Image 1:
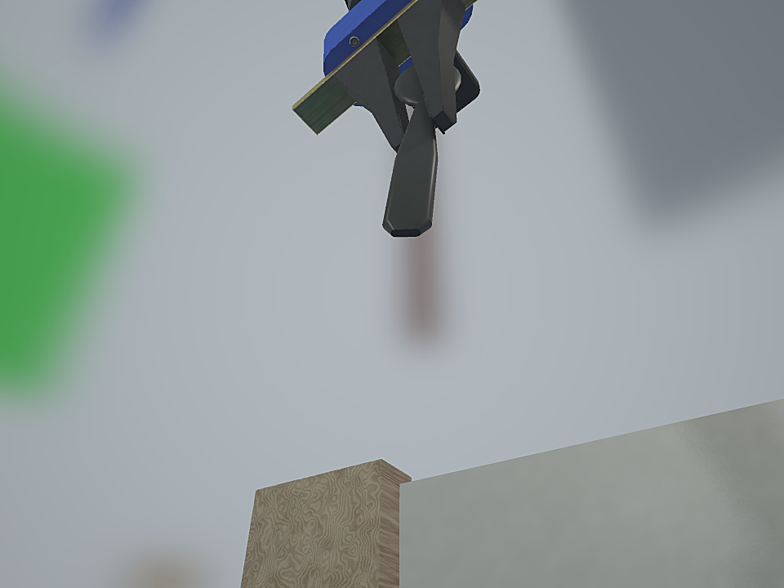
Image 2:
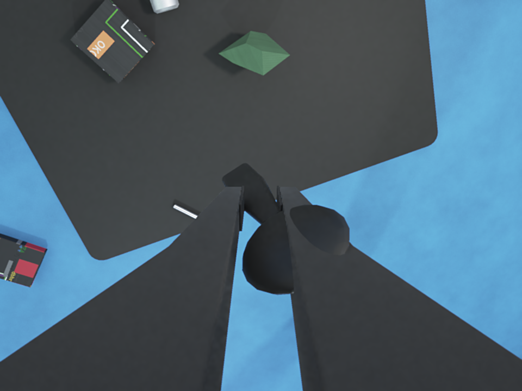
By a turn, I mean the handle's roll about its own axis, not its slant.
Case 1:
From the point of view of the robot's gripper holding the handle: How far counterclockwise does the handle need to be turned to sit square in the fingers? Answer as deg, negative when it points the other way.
-31

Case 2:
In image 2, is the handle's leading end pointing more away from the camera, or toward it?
Away

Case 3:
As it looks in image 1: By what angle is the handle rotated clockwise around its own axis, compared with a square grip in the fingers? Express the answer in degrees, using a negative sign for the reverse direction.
31

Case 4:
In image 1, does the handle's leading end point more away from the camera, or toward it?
Toward

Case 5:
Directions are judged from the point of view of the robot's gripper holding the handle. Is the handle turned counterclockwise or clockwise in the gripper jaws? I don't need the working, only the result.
Counterclockwise
